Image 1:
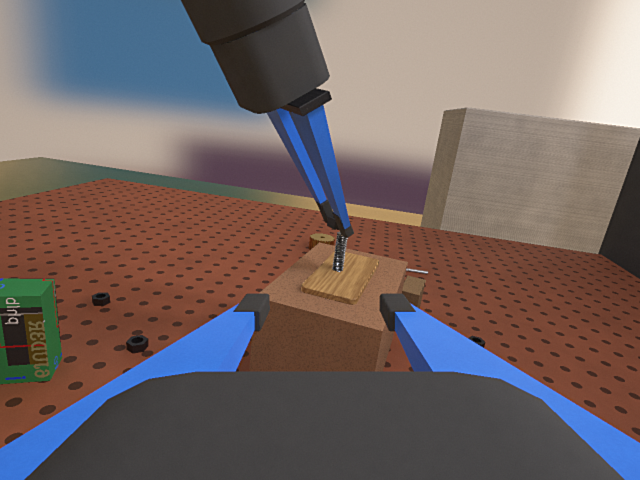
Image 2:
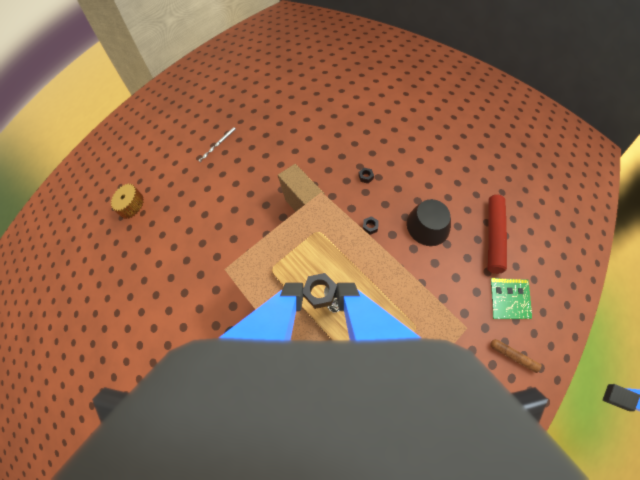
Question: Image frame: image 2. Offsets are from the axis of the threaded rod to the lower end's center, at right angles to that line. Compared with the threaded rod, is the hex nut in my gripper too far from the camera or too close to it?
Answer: It's too close to the camera.
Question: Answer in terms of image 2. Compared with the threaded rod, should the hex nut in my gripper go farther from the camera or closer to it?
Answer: It should go farther from the camera.
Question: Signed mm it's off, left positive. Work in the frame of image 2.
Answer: 7 mm
